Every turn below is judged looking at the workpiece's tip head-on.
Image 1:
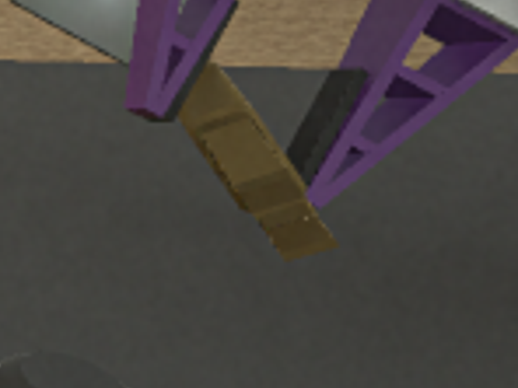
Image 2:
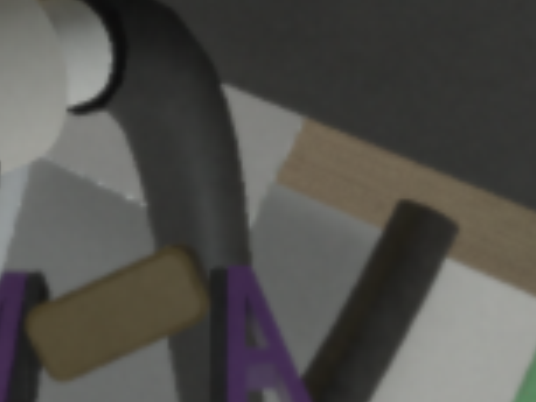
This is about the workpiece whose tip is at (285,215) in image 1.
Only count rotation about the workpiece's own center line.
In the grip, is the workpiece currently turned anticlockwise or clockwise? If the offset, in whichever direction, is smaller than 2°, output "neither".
clockwise
